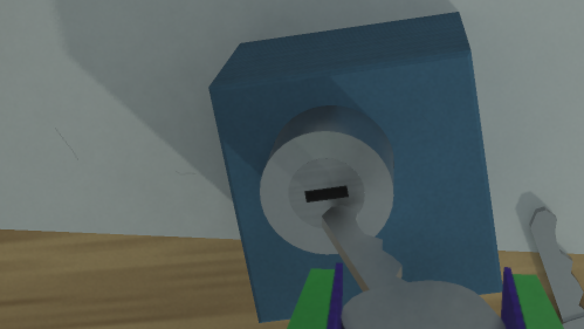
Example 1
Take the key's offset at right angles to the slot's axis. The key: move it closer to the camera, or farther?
Closer

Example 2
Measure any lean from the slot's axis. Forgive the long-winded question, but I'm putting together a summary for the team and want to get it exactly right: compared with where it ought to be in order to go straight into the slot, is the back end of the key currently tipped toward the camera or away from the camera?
Toward

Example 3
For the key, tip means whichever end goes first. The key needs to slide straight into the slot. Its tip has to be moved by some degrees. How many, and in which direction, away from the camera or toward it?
7 degrees, toward the camera.

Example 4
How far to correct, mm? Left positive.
2.2 mm

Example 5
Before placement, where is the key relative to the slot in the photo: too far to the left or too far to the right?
It's too far to the right.

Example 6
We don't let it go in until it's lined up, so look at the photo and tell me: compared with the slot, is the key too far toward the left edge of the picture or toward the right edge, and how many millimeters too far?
Toward the right edge, 2.2 mm

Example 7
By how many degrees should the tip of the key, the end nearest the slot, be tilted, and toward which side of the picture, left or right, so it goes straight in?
20° to the right

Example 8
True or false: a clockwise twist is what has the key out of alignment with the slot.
True

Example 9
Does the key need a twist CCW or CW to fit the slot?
It needs a 10° twist CCW.
